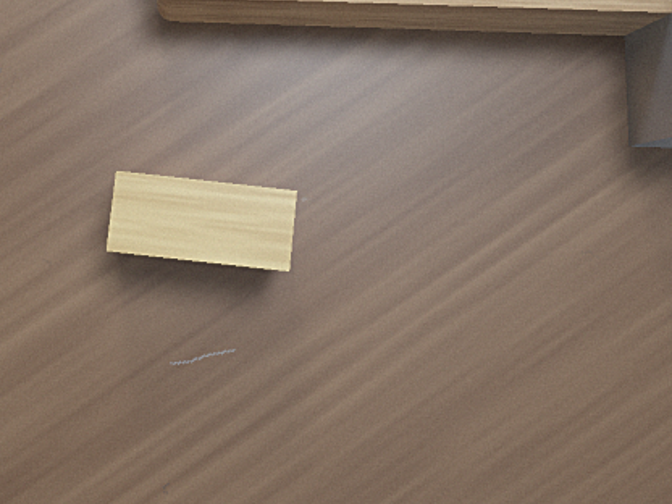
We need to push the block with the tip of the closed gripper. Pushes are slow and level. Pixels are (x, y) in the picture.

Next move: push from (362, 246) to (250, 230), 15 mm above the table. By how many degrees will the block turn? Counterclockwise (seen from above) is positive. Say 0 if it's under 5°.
0
